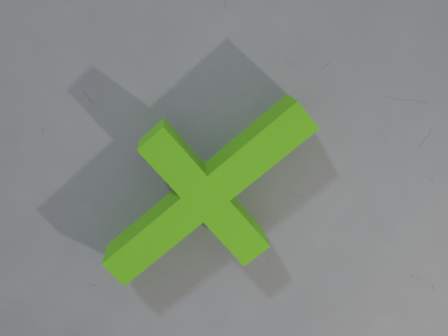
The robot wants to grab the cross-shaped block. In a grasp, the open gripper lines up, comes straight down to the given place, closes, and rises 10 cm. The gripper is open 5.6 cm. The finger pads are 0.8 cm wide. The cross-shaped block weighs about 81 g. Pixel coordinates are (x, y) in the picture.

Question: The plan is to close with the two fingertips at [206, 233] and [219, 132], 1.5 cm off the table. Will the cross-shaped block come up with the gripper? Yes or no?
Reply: Yes
